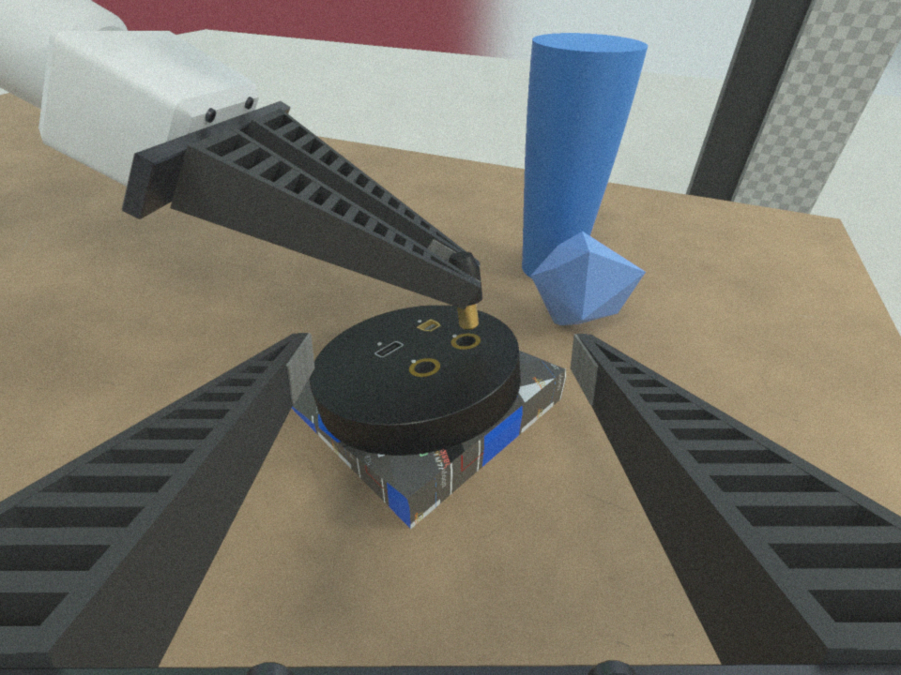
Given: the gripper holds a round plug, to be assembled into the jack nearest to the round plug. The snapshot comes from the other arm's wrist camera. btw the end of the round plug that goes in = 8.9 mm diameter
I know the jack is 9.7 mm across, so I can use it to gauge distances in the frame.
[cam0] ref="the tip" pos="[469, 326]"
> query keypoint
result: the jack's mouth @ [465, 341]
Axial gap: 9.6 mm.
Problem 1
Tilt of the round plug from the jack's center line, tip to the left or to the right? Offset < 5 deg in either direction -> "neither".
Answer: neither
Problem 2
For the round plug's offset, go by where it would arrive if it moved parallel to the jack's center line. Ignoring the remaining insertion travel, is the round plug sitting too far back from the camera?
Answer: No.
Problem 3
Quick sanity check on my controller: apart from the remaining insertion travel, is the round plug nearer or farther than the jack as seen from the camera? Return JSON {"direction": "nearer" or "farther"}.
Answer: {"direction": "nearer"}
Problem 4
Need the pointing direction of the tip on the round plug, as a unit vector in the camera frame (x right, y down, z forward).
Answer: [0.12, 0.87, 0.47]
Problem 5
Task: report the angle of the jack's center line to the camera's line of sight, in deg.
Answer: 58 deg
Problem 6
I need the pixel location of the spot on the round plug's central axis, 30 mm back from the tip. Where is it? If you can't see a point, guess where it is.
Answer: [462, 266]
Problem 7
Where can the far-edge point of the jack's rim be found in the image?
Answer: [465, 336]
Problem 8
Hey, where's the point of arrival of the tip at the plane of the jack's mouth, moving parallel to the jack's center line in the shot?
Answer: [471, 344]
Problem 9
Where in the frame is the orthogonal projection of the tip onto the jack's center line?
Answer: [463, 323]
